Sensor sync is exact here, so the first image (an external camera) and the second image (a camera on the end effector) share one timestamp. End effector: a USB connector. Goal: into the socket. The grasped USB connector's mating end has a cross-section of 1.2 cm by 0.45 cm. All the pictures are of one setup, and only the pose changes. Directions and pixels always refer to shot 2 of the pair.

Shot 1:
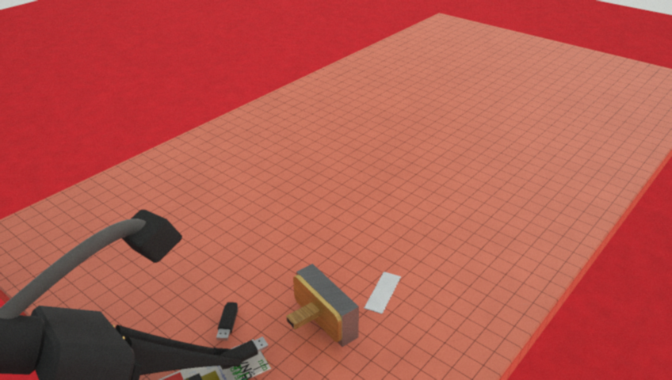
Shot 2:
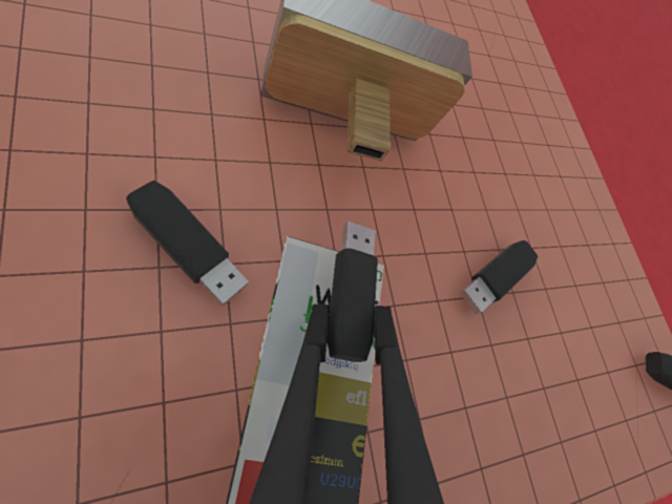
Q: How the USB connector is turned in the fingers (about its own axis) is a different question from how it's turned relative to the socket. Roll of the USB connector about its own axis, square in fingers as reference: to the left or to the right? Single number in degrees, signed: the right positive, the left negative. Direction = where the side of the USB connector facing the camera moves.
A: 29.3
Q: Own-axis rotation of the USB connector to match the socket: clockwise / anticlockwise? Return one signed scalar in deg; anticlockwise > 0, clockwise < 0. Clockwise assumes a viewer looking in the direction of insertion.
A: 6.9
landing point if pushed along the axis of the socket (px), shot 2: (360, 162)

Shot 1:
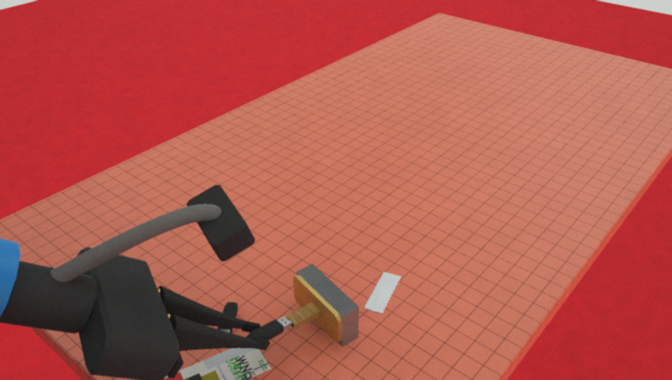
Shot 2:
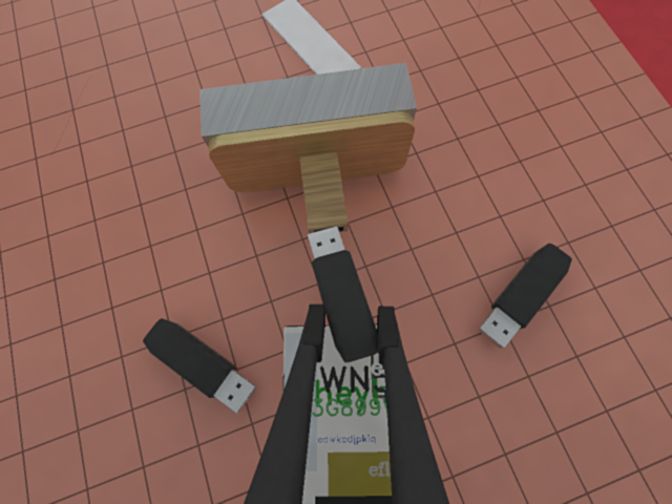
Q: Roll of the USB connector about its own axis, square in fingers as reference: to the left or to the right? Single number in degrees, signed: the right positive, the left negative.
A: -2.0
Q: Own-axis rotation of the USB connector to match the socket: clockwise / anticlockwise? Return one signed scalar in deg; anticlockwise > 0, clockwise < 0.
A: 0.0
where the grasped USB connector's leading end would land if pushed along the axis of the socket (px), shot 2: (322, 229)

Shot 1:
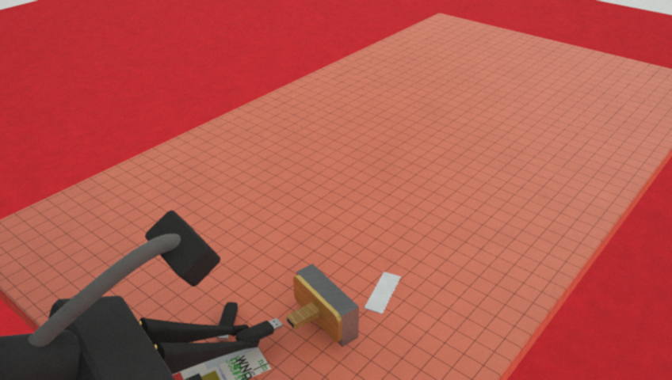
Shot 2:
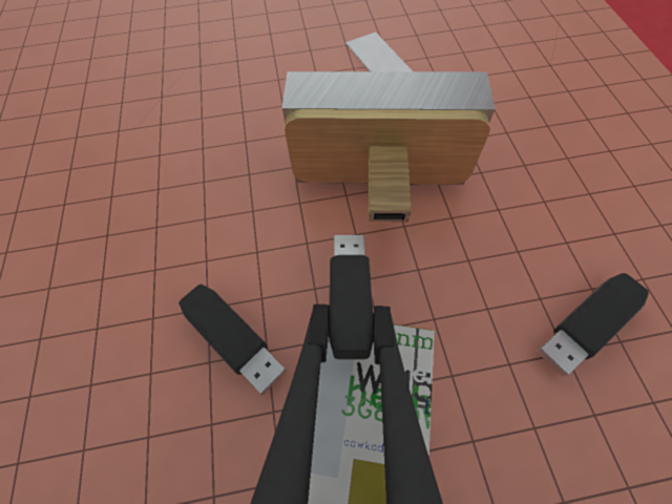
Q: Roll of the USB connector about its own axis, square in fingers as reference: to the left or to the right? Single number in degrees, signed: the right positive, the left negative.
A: -0.2
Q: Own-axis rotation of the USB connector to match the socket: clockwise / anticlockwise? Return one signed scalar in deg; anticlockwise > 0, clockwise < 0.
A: 0.0
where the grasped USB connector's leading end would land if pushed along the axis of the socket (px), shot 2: (349, 230)

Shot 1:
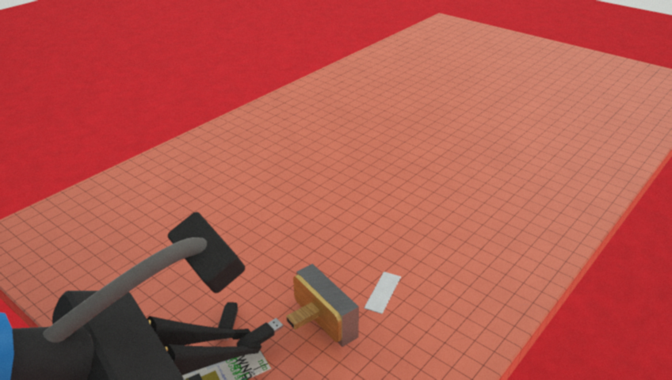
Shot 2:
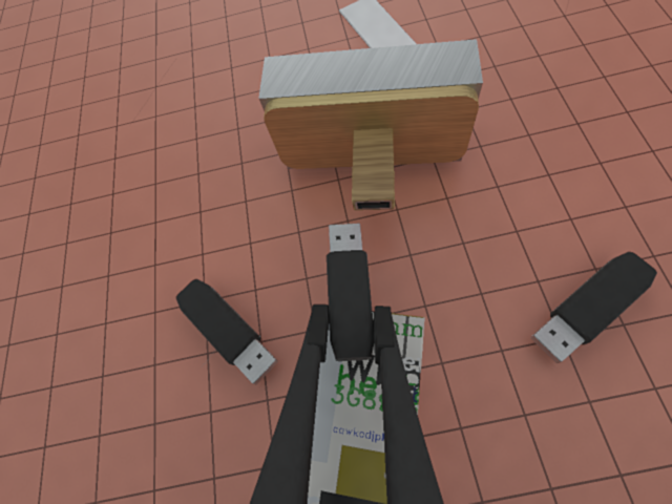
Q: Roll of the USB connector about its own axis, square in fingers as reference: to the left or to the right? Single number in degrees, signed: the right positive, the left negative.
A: 0.0
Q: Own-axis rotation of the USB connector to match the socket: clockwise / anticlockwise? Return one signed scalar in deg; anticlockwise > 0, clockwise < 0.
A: 5.5
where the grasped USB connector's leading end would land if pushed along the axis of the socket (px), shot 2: (344, 212)

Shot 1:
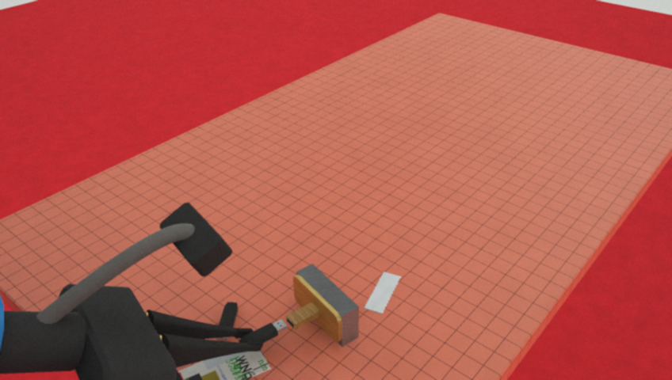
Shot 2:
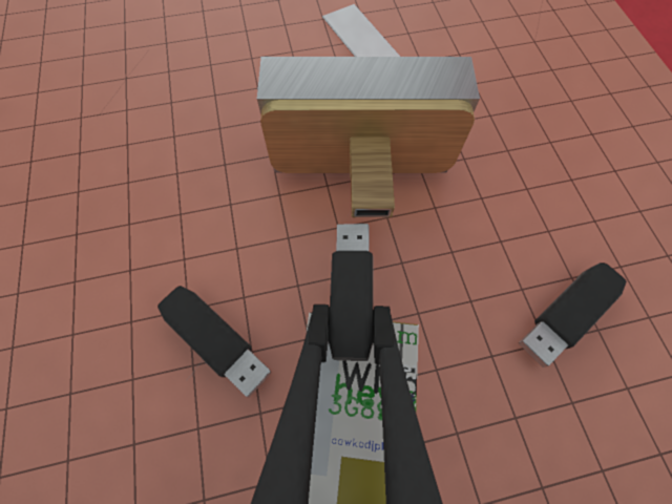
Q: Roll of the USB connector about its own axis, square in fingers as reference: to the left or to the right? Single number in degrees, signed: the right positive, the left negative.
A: -4.4
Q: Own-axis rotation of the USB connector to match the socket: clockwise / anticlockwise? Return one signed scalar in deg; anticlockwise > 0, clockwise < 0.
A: -6.4
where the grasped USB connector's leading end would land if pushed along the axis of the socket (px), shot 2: (353, 219)
